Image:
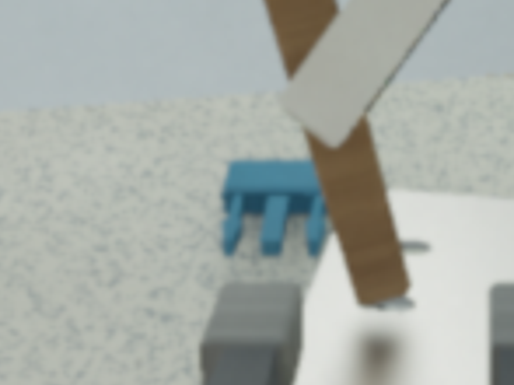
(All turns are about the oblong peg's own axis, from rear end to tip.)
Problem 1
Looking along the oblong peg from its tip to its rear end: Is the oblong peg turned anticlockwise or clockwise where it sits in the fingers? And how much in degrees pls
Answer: Clockwise, 13°
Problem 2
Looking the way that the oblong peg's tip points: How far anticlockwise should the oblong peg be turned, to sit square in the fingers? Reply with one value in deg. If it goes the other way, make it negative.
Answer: -13
